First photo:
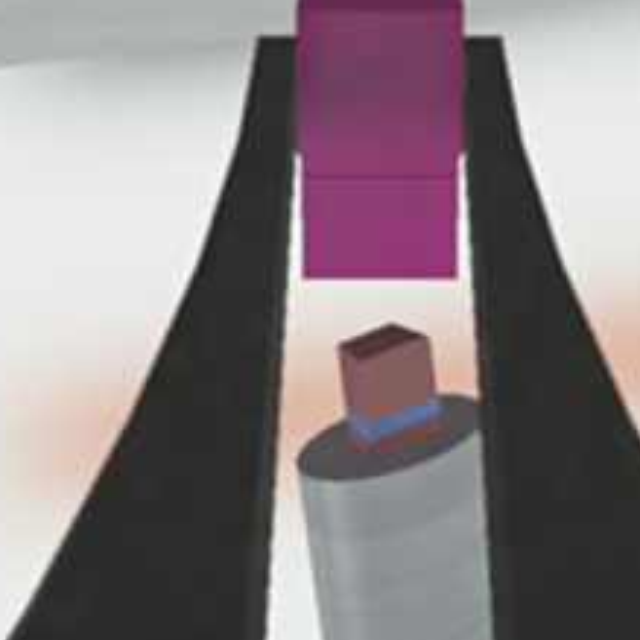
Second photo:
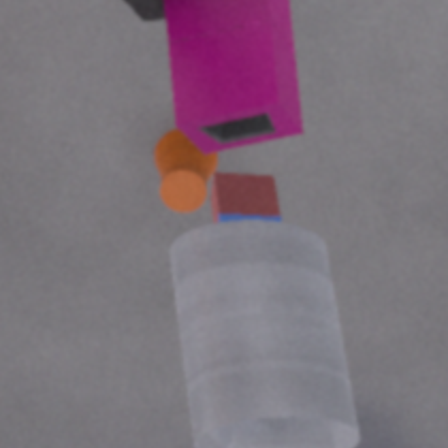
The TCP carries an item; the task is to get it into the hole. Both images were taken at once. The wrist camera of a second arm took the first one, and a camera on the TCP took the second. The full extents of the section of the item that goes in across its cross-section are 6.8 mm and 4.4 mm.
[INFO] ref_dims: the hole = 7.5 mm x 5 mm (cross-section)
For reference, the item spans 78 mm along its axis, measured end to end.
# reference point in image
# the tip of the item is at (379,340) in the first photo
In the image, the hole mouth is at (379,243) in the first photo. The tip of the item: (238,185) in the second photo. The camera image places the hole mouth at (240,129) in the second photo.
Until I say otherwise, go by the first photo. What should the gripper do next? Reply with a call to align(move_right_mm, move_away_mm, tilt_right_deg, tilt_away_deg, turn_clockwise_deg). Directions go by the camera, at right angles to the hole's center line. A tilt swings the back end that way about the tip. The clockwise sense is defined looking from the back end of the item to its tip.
align(0.0, 2.7, -7, 14, -35)
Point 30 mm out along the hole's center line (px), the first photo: (379,525)
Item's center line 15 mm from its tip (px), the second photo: (256,301)
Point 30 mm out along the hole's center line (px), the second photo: (266,390)
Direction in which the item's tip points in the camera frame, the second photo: [-0.15, -0.90, 0.41]
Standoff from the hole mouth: 7.5 mm
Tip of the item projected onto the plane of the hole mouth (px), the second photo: (232,120)
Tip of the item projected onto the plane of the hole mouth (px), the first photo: (379,264)

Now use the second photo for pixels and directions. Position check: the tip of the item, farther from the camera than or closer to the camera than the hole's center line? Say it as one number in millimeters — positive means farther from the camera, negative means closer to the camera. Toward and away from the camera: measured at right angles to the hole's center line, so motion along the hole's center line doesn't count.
-2.6
